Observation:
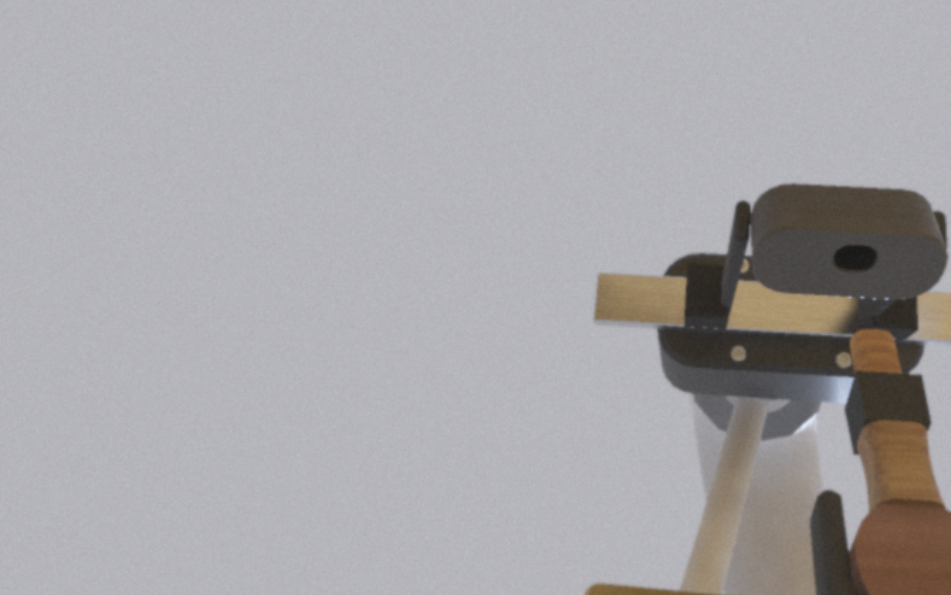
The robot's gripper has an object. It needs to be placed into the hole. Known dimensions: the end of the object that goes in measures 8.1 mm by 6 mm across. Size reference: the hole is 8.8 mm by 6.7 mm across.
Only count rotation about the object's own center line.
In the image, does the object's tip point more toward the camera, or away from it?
away
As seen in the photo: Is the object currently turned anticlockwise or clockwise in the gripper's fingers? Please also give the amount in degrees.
0.0°
